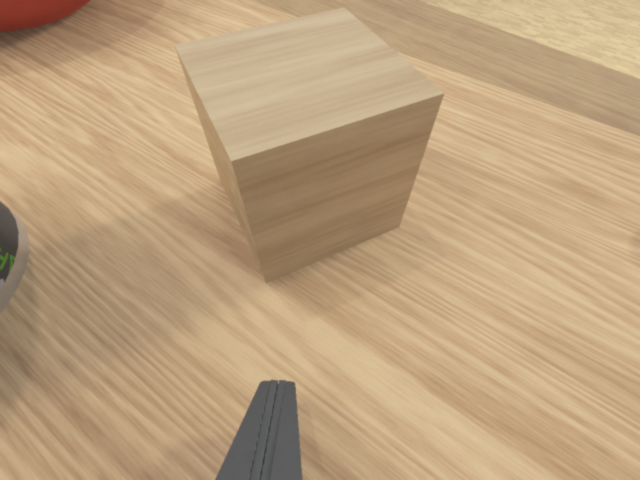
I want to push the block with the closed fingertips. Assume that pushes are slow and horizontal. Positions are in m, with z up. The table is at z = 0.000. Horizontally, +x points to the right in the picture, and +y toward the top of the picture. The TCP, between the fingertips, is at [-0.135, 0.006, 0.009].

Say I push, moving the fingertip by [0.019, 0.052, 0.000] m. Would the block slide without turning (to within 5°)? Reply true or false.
false
